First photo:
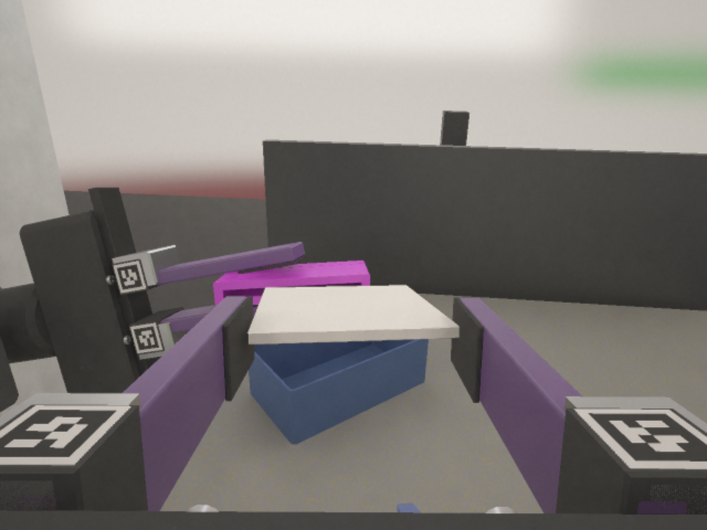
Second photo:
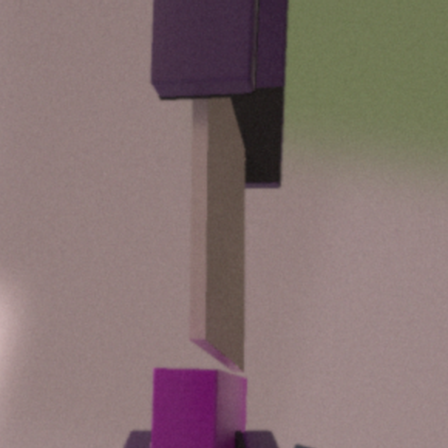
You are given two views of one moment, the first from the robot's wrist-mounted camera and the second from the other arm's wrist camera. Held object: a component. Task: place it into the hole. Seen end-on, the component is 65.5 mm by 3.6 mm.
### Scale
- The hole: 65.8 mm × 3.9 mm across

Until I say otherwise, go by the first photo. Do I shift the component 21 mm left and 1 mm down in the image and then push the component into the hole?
Not yet. Swing the component's back end 4 deg left, pivoting on its leading end. Turn it 3 deg counterclockwise, as seen from its back end. Then make that move, and guide it straight in.
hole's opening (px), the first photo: [292, 290]
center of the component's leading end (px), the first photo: [337, 290]
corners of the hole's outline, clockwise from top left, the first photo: [222, 290], [361, 282], [362, 290], [223, 298]
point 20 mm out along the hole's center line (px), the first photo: [288, 300]
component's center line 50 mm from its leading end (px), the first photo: [348, 316]
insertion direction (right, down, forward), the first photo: [-0.04, -0.17, 0.99]
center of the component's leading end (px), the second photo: [221, 359]
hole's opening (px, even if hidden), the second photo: [211, 374]
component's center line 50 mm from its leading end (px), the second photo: [223, 179]
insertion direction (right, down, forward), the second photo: [-0.03, 1.00, -0.03]
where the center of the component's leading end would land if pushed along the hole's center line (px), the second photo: [221, 376]
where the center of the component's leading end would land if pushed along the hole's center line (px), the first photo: [337, 288]
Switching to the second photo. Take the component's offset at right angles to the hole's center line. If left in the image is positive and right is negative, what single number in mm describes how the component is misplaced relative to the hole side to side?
-3 mm
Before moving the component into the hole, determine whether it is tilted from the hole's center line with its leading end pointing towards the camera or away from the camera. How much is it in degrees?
towards, 4 deg
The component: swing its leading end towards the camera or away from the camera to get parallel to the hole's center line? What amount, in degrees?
away, 4 deg
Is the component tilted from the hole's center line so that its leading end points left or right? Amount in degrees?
right, 1 deg
